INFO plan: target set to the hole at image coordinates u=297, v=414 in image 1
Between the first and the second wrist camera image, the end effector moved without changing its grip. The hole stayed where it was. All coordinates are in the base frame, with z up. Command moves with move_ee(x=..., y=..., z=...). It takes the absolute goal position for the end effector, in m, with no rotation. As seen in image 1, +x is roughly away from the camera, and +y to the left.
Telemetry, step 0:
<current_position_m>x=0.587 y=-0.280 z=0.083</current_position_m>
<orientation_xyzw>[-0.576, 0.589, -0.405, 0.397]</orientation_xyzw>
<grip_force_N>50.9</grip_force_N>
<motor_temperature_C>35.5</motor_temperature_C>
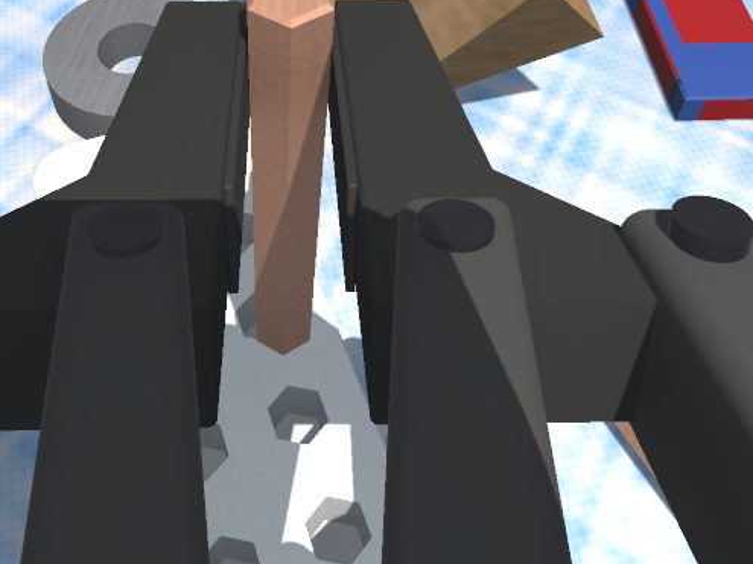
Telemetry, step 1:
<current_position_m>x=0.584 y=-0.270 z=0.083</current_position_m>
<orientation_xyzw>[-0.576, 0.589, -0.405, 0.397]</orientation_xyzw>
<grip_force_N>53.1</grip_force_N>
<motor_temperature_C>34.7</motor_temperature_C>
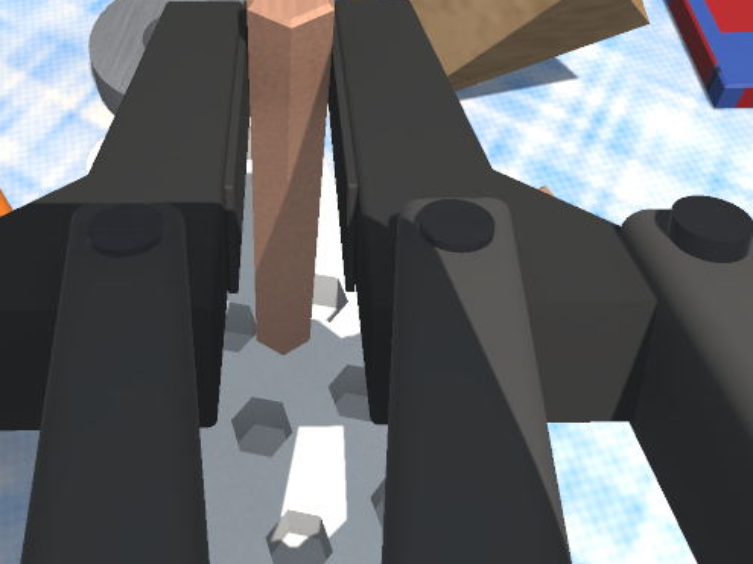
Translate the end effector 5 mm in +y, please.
move_ee(x=0.584, y=-0.265, z=0.083)
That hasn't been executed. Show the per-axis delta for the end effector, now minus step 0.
x=-0.003 y=0.010 z=0.000
